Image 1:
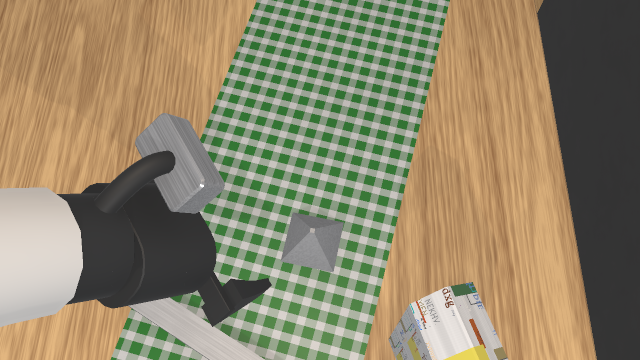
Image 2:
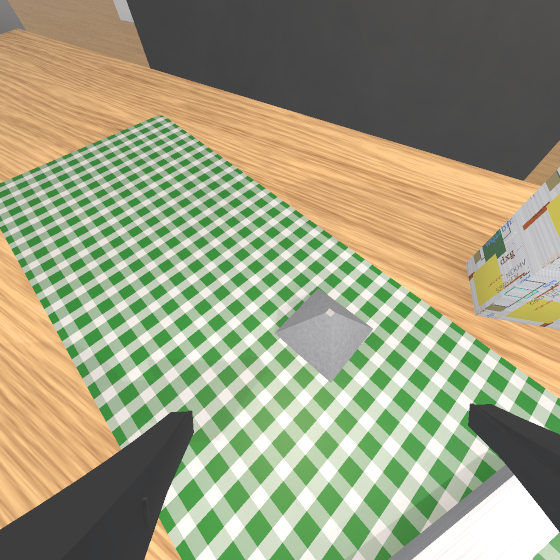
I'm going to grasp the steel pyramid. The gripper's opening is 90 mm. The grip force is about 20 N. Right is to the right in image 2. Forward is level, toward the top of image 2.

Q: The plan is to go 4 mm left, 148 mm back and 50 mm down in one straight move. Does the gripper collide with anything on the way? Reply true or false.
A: false
